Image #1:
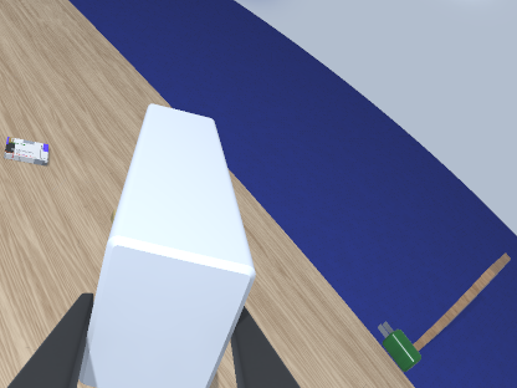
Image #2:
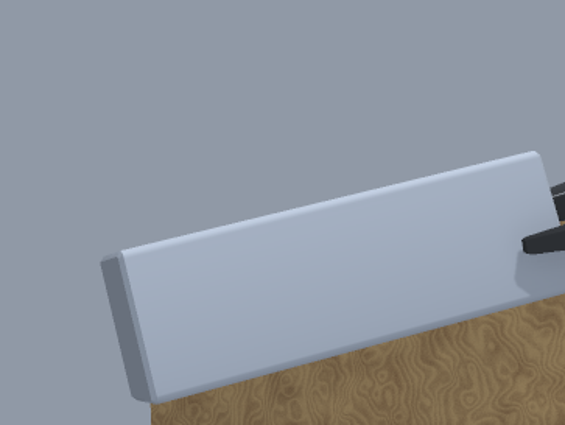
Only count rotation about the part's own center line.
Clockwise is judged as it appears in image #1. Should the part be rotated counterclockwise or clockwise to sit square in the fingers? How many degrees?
counterclockwise, 12.2°

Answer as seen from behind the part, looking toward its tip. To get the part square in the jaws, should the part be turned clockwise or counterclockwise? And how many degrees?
counterclockwise, 12.2°
